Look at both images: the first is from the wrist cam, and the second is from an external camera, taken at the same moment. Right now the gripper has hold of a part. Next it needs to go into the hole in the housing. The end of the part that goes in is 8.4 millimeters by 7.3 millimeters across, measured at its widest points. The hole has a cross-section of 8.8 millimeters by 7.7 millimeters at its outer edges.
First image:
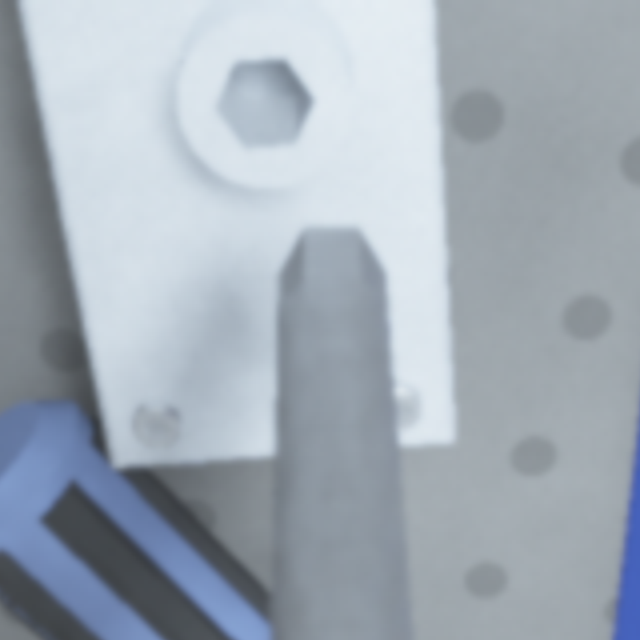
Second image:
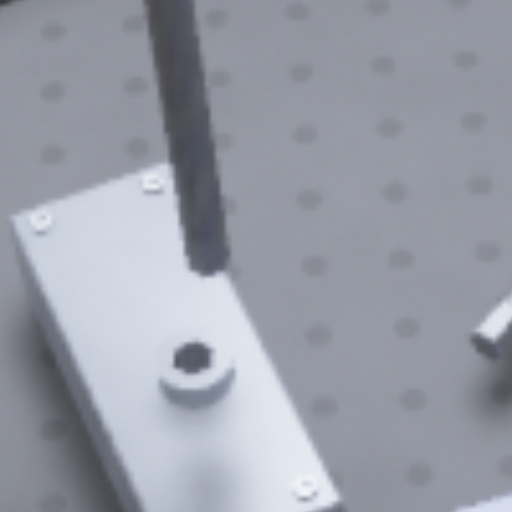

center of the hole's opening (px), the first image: [265, 104]
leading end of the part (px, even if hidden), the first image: [332, 270]
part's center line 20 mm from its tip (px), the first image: [335, 395]
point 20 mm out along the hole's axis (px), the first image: [259, 217]
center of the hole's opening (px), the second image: [193, 357]
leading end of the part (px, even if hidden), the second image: [209, 263]
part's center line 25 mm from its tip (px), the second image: [194, 170]
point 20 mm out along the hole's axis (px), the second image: [183, 295]
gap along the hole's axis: 27.5 mm
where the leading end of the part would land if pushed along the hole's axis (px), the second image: [222, 351]
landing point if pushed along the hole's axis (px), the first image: [332, 108]
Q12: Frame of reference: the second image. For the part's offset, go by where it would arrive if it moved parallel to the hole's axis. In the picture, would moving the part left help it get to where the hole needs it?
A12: Yes
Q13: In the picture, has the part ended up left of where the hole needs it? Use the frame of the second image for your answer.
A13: No
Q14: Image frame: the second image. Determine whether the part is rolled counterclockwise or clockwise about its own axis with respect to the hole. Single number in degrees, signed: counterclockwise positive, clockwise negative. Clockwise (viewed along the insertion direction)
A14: -4
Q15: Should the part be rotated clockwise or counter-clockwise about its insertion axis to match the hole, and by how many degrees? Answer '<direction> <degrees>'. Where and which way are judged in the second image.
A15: counter-clockwise 4
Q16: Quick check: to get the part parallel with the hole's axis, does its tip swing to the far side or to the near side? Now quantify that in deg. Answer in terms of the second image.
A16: 5 deg to the far side
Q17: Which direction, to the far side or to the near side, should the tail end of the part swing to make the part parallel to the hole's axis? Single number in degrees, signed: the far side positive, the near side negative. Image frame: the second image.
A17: -5
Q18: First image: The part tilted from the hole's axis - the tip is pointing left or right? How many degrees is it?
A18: 0 deg
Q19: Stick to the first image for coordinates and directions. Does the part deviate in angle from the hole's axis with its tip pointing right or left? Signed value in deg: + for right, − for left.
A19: 0
